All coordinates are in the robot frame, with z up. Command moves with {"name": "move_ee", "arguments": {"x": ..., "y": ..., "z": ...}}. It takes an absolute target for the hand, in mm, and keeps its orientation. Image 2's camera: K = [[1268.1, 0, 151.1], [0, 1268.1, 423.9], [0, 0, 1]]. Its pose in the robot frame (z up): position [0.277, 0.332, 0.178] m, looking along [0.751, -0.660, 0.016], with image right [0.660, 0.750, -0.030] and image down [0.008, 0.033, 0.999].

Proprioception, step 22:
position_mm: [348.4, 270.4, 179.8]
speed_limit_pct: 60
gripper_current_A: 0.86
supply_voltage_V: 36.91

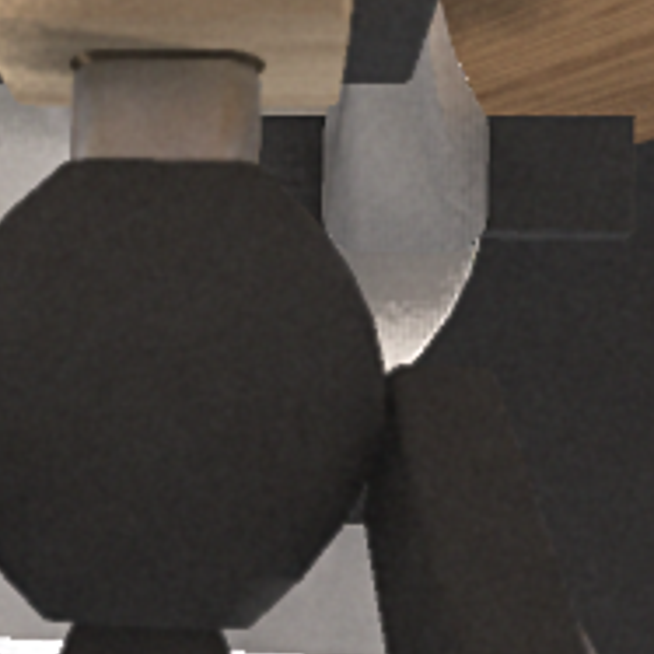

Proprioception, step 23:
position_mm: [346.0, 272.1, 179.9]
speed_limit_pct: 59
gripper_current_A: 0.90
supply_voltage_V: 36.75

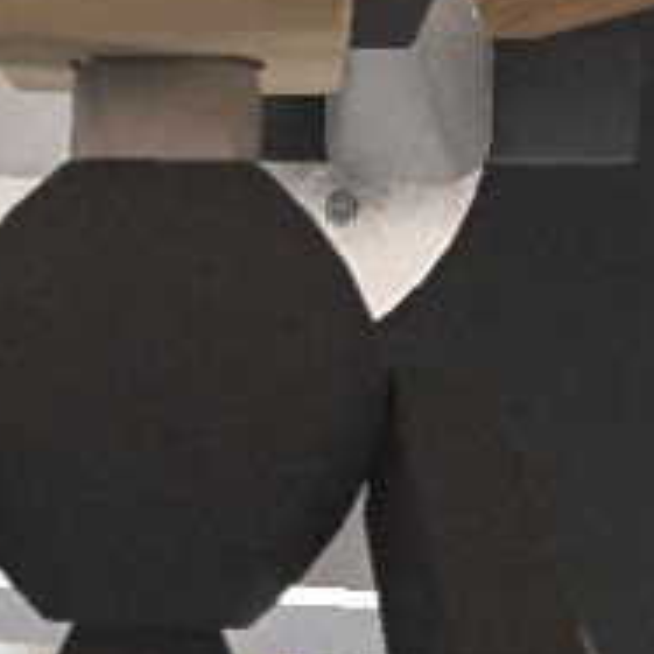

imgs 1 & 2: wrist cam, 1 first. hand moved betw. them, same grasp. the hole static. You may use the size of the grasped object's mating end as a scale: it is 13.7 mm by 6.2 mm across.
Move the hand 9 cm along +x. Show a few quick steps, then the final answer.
Now at [346.0, 272.1, 179.9]
Move by [90.0, 0.0, 0.0]
x: 346.0 + 90.0 = 436.0
y: 272.1 + 0.0 = 272.1
z: 179.9 + 0.0 = 179.9
Answer: {"name": "move_ee", "arguments": {"x": 436.0, "y": 272.1, "z": 179.9}}

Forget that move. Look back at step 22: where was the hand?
[348.4, 270.4, 179.8]
